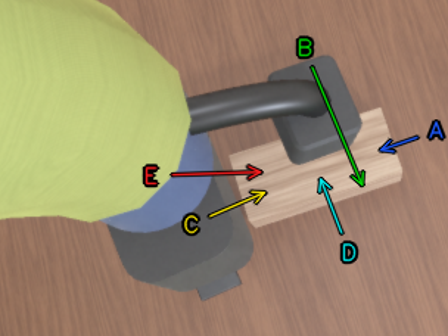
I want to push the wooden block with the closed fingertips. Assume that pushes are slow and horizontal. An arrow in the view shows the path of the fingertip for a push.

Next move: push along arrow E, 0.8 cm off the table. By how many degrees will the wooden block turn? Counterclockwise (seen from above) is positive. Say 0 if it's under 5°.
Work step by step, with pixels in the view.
The push goes from [172, 174] to [260, 172].
In the view, it goes mostly right.
The center of mass is at [317, 168].
The push's line passes through the center of mass.
Pushing right, through the center of mass, slides it with almost no turn.
Answer: 0
